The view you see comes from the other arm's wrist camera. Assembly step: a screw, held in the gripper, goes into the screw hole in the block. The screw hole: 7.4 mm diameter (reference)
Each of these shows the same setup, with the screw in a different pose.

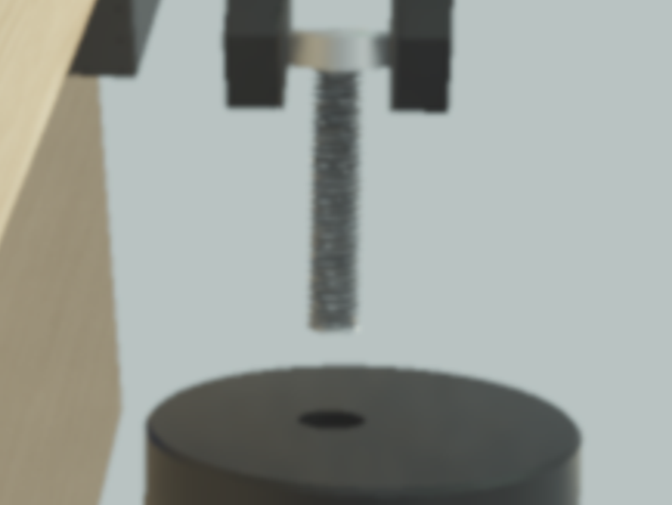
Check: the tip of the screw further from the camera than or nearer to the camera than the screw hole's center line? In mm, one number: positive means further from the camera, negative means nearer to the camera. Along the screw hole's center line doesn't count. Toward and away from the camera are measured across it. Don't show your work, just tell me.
0.0

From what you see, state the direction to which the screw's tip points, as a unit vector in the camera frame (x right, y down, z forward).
[-0.02, 1.00, 0.06]

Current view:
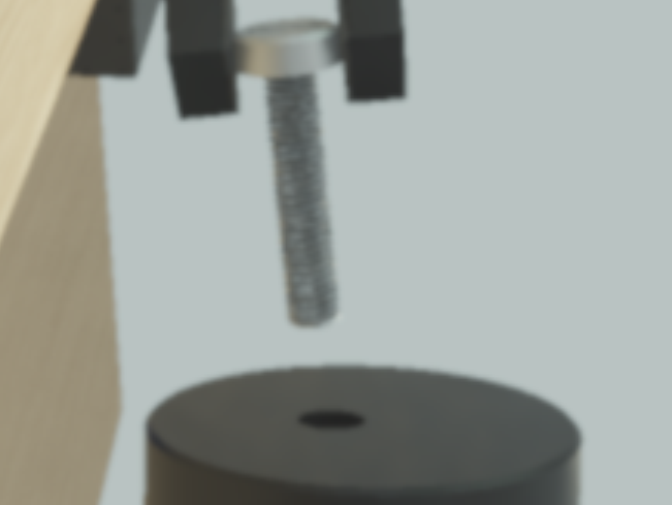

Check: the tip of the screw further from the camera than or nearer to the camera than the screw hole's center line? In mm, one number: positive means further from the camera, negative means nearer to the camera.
0.1

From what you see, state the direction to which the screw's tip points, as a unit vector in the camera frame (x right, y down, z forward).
[0.09, 0.97, 0.24]

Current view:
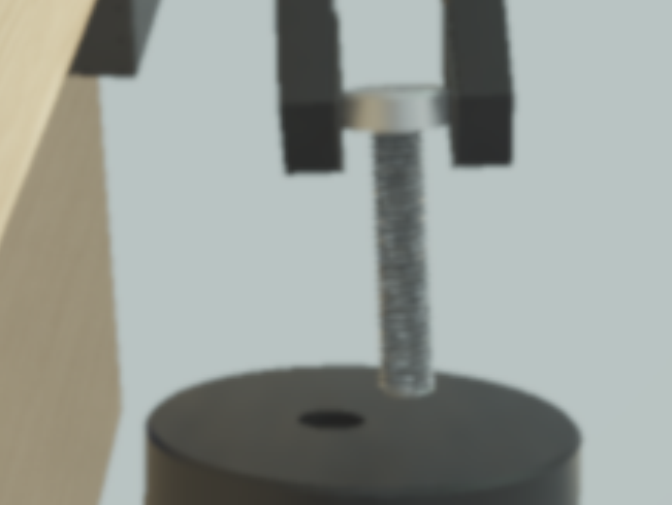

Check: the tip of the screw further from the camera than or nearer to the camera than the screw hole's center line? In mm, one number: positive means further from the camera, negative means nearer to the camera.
-2.6

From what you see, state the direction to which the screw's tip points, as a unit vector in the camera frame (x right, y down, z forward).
[0.05, 0.99, 0.10]

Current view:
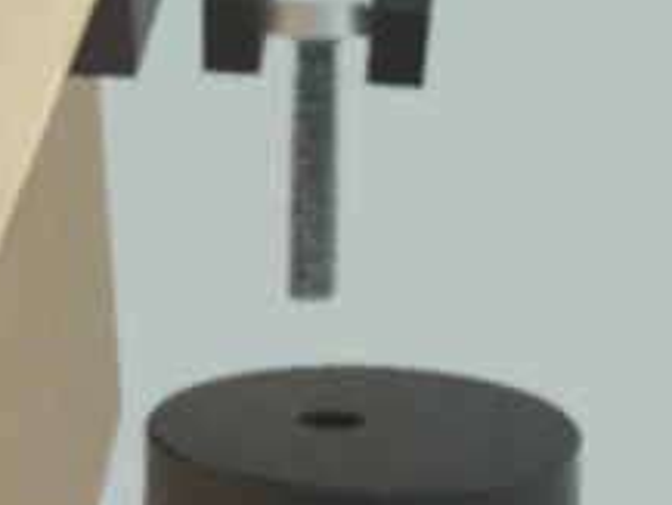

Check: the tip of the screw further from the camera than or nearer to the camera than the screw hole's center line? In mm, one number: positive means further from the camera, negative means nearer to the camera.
0.5

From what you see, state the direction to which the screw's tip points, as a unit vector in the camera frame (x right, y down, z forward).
[-0.02, 1.00, 0.06]
